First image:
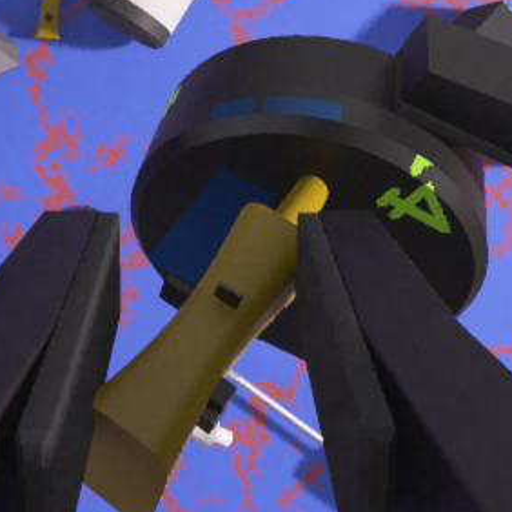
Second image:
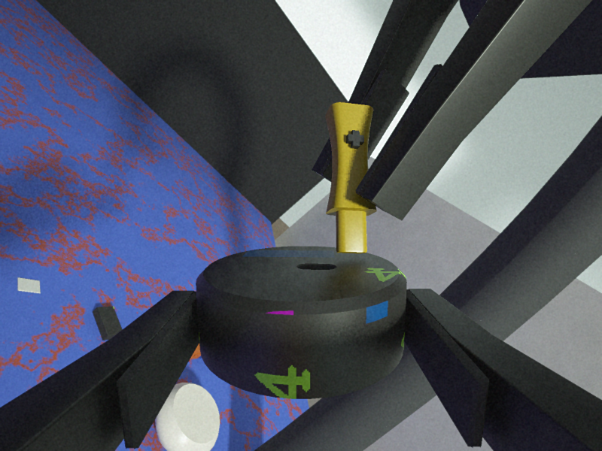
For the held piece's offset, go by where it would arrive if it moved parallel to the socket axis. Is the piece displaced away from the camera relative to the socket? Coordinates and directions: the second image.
Yes
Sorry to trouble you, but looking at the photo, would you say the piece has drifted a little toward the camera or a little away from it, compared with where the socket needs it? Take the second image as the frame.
away
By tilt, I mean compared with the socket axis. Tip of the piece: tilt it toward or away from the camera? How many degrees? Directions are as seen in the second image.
Away, 19.1°
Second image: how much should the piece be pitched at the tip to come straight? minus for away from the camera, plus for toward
-19.1°
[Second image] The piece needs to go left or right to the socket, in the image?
Left
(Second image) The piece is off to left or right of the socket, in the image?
Right
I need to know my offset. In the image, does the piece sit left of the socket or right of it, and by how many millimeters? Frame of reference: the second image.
Right of it, 8.2 mm
